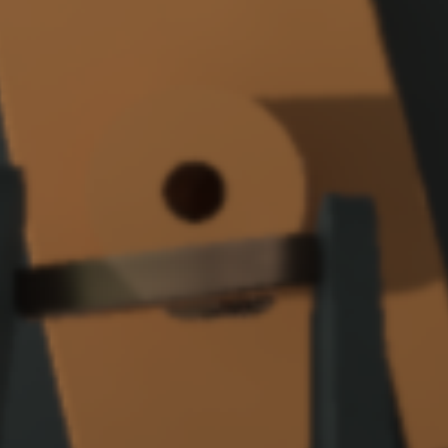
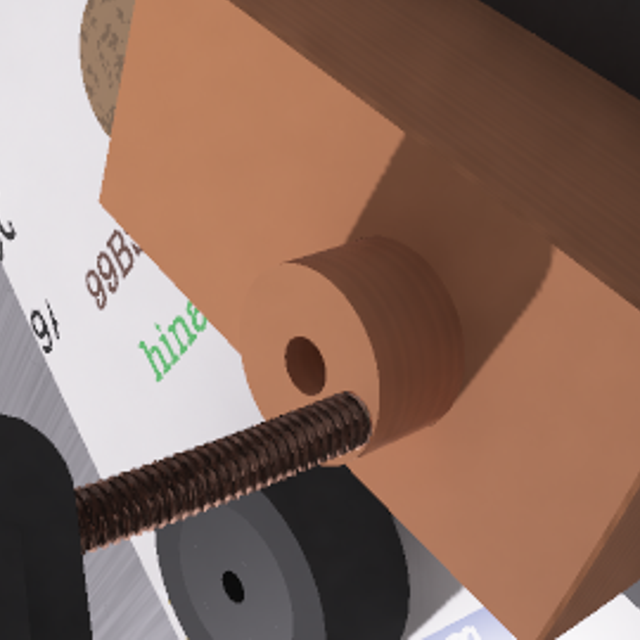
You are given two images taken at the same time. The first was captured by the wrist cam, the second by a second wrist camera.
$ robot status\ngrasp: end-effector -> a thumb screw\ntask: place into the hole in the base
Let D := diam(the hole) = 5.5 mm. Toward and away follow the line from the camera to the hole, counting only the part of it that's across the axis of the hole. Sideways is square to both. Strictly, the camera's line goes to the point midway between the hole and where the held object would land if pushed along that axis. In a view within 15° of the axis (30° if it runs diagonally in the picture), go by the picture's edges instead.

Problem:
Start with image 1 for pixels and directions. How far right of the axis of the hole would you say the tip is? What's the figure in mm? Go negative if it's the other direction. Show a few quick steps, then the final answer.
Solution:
Tip at (249, 287), hole at (194, 191)
Gap along the axis ≈ 3.0 mm
Pushed straight in, it lands at (252, 287)
Its miss has a component of 60.0 px right
Scale that way ≈ 11.93 px/mm
Offset = 60.0 / 11.93 = 5.0 mm
Answer: +5.0
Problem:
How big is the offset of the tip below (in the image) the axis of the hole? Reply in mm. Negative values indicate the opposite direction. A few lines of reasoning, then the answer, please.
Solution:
Tip at (249, 287), hole at (194, 191)
Gap along the axis ≈ 3.0 mm
Pushed straight in, it lands at (252, 287)
Its miss has a component of 94.1 px down in the image
Scale that way ≈ 11.55 px/mm
Offset = 94.1 / 11.55 = 8.1 mm
Answer: +8.1
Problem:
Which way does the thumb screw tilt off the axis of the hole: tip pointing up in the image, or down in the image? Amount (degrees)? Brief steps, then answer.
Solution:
Tip at (249, 287)
30 mm back along its center line: (178, 281)
If it were straight, that would be at (208, 293)
The difference has a component of 10.5 px up in the image
At about 15.81 px/mm, that's 10.5 / 15.81 = 0.7 mm
Its back end leans asin(0.7 / 30) = 1° that way, so its tip points down in the image
Answer: 1 degree down
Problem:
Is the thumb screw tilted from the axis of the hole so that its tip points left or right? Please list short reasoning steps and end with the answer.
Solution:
Tip at (249, 287)
30 mm back along its center line: (178, 281)
If it were straight, that would be at (208, 293)
The difference has a component of 29.7 px left
At about 16.37 px/mm, that's 29.7 / 16.37 = 1.8 mm
Its back end leans asin(1.8 / 30) = 3° that way, so its tip points right
Answer: right
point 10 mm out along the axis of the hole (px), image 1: (178, 184)
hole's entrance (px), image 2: (305, 366)
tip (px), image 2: (354, 418)
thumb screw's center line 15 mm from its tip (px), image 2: (197, 479)
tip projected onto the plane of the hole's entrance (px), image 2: (381, 406)
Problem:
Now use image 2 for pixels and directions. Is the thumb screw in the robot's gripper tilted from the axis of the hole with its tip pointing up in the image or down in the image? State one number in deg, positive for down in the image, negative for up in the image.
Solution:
0
